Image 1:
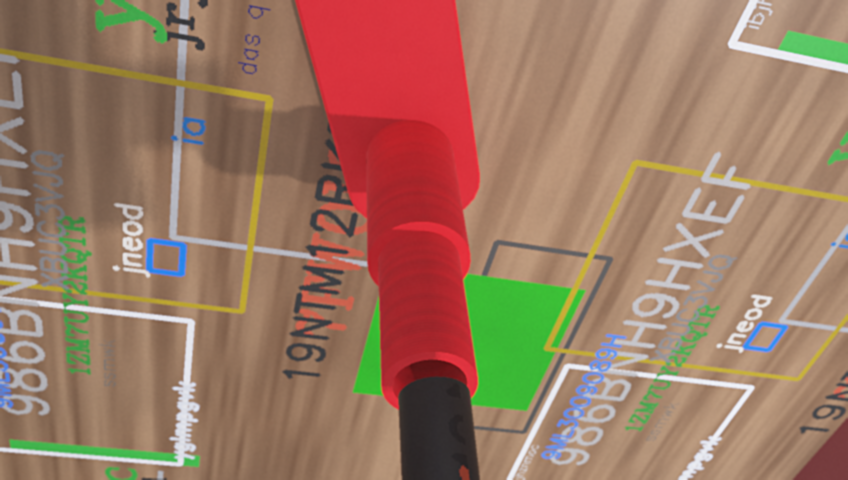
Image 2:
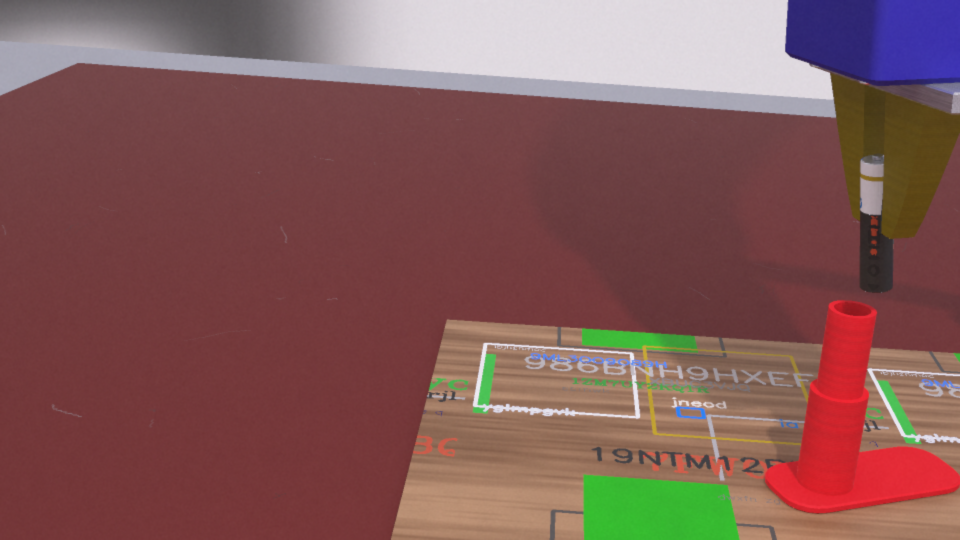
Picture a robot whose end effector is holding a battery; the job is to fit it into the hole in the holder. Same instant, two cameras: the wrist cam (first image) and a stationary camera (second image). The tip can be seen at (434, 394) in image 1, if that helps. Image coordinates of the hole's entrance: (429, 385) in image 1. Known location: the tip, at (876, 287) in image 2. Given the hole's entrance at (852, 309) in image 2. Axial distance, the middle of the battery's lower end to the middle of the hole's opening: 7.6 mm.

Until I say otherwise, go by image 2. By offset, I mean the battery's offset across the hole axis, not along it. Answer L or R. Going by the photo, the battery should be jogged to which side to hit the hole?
L
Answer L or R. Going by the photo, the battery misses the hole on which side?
R
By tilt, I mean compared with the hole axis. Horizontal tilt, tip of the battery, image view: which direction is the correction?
Left
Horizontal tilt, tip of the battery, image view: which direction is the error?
Right
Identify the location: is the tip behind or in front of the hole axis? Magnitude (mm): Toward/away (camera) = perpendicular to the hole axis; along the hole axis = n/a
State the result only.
Behind, 3.3 mm
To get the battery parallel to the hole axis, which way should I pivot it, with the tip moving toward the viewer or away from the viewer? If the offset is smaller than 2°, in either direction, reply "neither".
Toward
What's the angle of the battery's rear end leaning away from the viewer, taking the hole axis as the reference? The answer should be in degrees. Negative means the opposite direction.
-4
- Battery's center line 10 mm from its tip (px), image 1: (439, 457)
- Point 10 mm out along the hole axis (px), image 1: (434, 437)
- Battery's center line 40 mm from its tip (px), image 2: (877, 171)
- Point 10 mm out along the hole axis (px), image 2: (857, 280)
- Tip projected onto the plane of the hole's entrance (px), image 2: (872, 308)
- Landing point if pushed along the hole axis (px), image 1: (430, 355)
